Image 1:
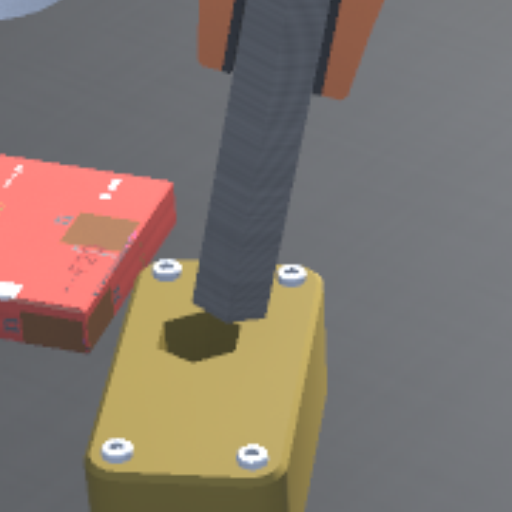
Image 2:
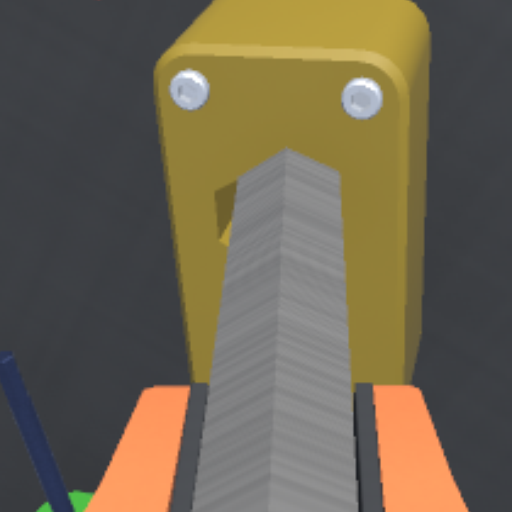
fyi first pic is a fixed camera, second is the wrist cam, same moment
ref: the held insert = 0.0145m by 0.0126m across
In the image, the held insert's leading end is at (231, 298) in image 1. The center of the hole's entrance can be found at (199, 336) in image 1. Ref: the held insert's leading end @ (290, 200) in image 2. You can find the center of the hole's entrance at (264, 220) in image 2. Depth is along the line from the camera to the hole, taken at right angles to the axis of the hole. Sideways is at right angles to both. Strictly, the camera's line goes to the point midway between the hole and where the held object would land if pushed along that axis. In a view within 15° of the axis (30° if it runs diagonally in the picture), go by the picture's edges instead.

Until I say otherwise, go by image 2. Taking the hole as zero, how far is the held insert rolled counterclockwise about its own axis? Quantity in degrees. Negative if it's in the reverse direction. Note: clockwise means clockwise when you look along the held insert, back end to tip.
1.6
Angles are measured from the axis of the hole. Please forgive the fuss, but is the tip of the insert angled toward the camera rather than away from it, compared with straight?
No
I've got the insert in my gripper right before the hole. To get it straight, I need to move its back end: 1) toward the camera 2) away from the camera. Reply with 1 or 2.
2
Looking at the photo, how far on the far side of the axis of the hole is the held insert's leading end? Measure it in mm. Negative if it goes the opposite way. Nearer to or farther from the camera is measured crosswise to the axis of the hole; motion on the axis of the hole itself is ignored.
-7
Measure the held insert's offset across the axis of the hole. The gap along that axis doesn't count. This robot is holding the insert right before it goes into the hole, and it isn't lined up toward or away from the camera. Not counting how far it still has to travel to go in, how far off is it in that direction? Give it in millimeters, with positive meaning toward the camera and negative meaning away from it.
+7 mm
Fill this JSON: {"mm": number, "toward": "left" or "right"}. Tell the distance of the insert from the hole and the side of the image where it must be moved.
{"mm": 2, "toward": "left"}
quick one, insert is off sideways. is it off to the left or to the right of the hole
to the right
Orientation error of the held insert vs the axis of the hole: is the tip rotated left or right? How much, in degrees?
left, 10.5°
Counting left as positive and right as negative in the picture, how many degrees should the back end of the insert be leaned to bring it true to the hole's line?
10.5°
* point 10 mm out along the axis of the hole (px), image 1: (195, 286)
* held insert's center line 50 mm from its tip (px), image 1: (282, 33)
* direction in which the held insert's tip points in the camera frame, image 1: [-0.21, 0.71, 0.68]
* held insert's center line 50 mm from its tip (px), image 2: (280, 473)
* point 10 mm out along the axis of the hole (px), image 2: (244, 259)
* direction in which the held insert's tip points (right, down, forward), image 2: [0.01, -0.53, 0.85]
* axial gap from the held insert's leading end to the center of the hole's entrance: 4 mm
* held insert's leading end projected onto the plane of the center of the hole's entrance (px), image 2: (297, 185)
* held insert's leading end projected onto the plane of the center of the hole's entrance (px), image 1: (232, 318)
